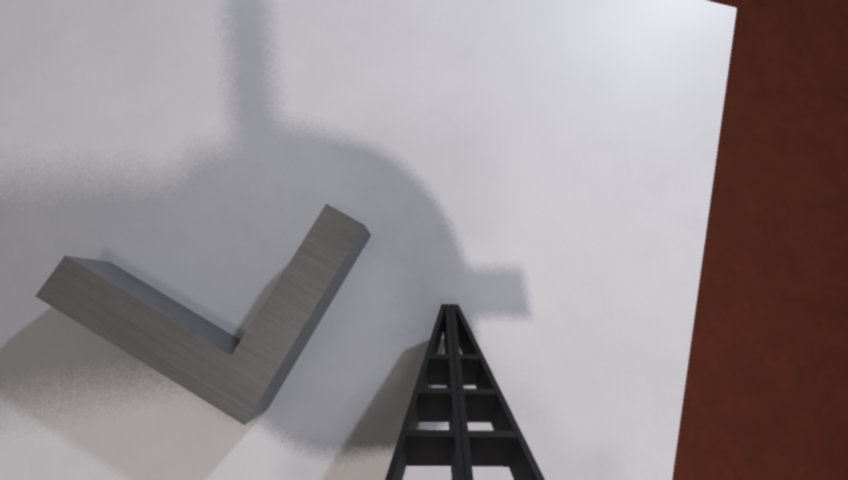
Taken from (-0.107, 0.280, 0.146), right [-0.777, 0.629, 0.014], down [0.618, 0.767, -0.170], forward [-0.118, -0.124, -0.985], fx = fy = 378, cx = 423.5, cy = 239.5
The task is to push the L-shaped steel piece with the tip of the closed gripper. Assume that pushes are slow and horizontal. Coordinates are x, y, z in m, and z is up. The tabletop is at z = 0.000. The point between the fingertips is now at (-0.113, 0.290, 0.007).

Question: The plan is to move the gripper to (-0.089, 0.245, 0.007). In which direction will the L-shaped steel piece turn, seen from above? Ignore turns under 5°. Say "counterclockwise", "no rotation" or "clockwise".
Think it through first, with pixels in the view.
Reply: The push goes from (448, 316) to (322, 259).
In the view, it goes mostly left.
The center of mass is at (228, 315).
The push's line passes above the center of mass.
Pushing left, above the center of mass, turns it counterclockwise.
Answer: counterclockwise

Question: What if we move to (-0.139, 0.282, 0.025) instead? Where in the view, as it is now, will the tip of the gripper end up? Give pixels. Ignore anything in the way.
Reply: (498, 244)

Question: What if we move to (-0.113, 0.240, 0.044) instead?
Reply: (346, 179)

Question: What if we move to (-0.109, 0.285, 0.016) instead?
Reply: (433, 313)

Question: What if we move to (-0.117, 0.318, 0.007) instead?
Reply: (509, 369)
